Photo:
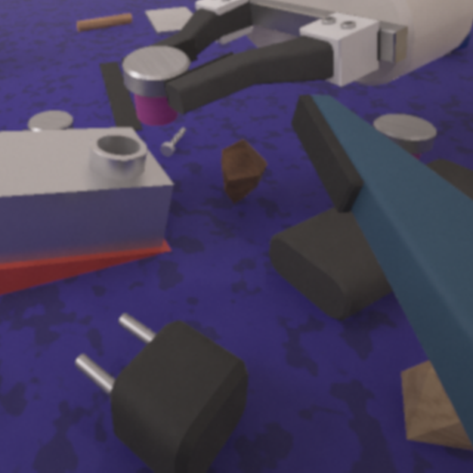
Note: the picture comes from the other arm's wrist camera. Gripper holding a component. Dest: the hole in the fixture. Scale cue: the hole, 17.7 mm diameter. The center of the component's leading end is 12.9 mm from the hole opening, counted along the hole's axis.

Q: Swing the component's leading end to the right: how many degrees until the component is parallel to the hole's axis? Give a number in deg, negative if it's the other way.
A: -9
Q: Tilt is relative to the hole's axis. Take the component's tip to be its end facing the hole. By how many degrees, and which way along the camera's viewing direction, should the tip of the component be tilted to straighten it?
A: 13° toward the camera
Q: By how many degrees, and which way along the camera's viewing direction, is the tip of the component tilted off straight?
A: 13° away from the camera
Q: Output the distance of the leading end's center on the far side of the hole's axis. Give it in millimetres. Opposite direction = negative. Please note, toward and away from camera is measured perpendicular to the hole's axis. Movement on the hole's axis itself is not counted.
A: 6
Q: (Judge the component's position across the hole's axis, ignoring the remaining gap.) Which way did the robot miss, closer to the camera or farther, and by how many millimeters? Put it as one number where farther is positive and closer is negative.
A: +6 mm
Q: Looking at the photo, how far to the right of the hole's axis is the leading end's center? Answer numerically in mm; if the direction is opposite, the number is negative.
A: 13
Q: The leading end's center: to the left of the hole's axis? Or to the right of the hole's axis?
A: Right
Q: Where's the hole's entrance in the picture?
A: [118, 144]
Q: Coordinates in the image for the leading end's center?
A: [157, 113]
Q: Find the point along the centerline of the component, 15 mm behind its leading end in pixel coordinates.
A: [156, 81]
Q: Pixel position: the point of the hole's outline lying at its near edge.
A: [116, 155]
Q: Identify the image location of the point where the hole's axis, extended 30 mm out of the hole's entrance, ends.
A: [127, 73]
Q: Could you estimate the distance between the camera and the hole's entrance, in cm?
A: 18.9 cm
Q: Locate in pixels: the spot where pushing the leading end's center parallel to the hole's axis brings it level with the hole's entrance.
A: [153, 142]
